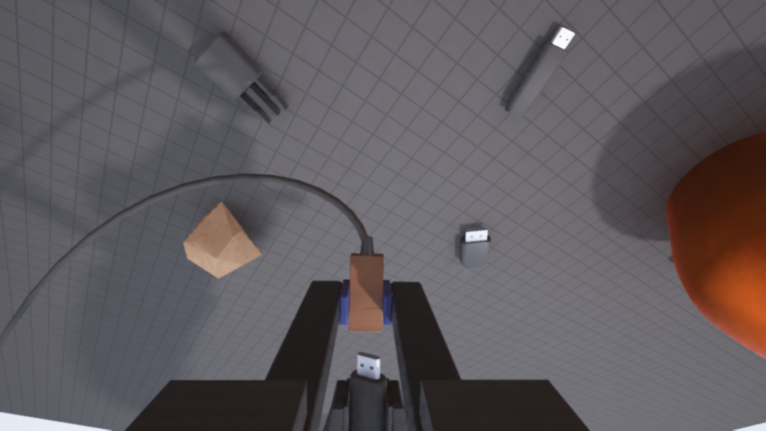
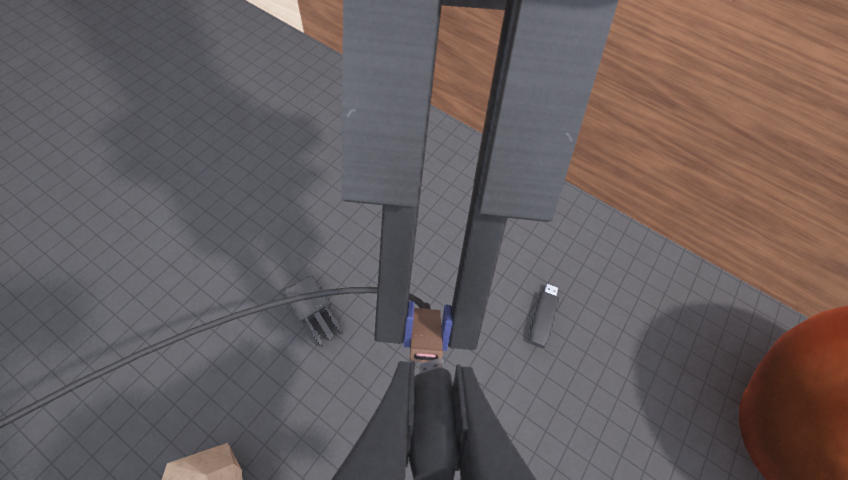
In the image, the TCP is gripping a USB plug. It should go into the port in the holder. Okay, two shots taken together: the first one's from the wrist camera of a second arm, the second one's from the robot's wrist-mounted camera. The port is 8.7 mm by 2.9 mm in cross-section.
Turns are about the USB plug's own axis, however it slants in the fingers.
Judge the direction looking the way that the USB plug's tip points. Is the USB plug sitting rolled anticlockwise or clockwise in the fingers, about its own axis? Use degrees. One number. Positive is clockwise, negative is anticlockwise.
-28

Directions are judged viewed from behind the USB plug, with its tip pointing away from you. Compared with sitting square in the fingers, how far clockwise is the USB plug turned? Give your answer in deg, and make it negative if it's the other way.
-28

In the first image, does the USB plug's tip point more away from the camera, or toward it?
Toward

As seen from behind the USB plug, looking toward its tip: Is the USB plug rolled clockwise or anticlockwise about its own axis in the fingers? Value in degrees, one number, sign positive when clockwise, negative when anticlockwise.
-28

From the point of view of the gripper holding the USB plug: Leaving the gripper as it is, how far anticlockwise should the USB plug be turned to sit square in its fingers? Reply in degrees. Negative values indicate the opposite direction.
-28
